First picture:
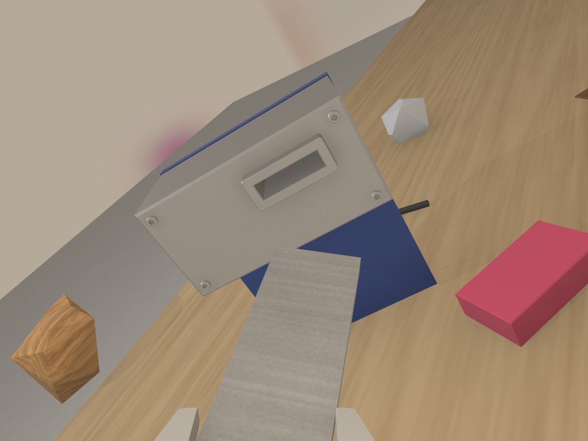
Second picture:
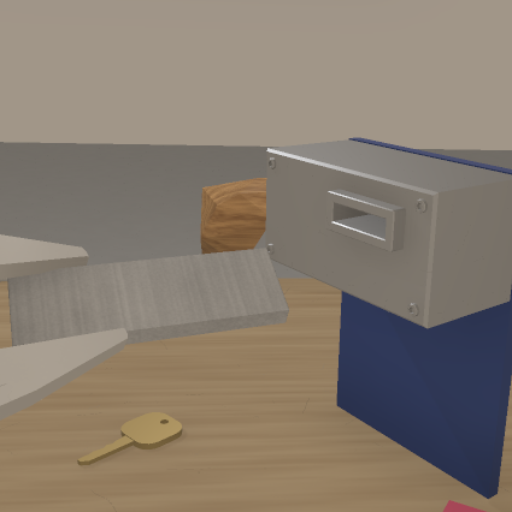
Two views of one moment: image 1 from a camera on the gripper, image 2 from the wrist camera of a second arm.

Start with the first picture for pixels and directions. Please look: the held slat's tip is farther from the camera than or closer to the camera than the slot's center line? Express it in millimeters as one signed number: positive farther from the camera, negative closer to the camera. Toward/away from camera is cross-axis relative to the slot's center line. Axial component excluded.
16
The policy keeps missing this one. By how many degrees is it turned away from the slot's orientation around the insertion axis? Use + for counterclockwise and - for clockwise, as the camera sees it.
-30°
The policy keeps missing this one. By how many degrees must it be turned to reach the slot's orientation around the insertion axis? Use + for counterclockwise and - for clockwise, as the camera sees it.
30°
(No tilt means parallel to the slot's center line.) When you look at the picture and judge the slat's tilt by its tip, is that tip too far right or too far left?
The tip is too far right.
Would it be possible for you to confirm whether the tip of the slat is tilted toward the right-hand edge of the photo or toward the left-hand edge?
It is tilted toward the right-hand edge.
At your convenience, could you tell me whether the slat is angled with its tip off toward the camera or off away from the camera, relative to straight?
Toward
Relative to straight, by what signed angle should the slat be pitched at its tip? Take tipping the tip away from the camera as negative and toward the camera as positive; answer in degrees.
-8°
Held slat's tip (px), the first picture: [317, 259]
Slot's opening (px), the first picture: [289, 176]
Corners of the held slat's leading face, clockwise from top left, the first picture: [276, 245], [361, 257], [359, 273], [277, 261]
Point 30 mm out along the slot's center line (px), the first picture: [291, 210]
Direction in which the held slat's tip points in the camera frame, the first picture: [0.23, -0.58, 0.78]
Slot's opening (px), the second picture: [357, 220]
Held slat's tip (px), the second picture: [276, 284]
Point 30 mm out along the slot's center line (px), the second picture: [290, 233]
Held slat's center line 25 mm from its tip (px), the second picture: [202, 293]
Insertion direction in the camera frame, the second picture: [0.78, -0.16, 0.61]
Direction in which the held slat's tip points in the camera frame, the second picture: [0.93, -0.09, 0.35]
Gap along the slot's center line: 35 mm
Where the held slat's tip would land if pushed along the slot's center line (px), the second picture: [354, 265]
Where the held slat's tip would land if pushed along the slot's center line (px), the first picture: [310, 211]
